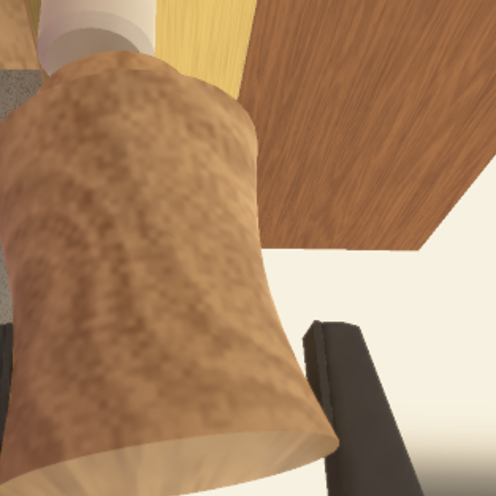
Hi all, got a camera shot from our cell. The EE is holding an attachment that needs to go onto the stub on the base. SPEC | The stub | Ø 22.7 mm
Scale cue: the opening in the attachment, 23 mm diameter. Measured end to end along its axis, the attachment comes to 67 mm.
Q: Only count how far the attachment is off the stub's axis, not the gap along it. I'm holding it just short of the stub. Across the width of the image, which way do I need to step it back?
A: To the left.
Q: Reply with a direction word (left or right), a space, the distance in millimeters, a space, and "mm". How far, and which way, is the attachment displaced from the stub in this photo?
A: right 3.7 mm
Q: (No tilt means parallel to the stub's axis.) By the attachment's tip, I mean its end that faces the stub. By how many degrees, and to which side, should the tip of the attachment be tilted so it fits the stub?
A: 9° to the right
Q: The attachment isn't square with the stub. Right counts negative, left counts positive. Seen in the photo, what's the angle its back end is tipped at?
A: -9°
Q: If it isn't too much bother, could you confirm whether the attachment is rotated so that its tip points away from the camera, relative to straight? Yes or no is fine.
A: Yes
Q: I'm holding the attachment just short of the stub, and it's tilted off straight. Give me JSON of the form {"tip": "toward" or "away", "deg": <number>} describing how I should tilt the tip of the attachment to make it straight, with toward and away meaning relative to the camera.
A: {"tip": "toward", "deg": 5}
